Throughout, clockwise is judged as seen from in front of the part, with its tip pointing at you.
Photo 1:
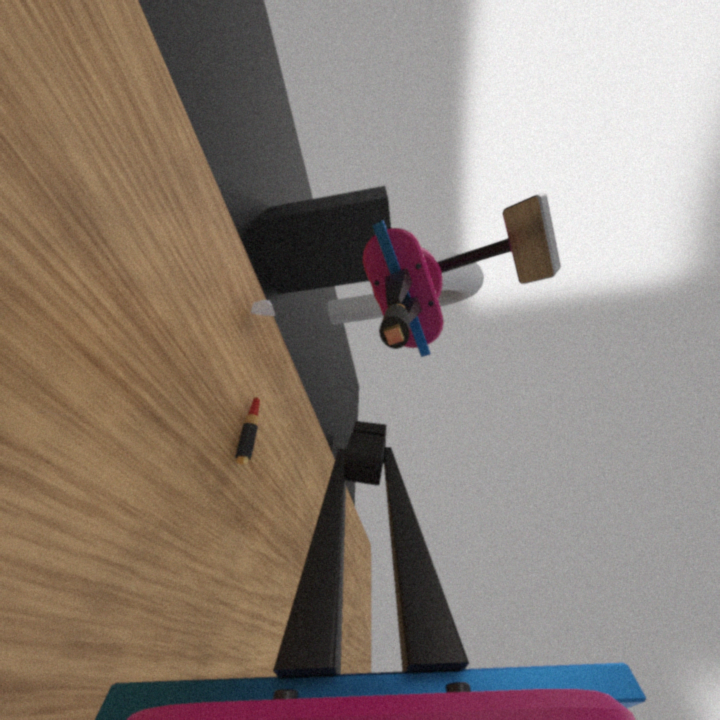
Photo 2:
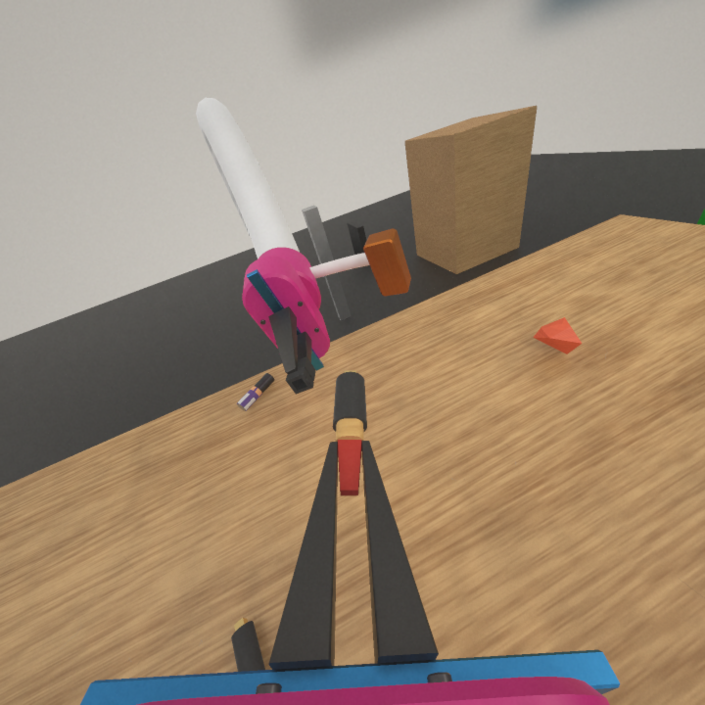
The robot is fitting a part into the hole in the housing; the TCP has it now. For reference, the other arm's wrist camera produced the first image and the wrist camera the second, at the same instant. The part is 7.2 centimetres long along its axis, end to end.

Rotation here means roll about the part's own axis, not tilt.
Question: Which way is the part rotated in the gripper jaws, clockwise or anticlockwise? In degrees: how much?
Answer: 0°
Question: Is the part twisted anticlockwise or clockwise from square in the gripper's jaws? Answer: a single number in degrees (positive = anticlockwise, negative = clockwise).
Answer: 0
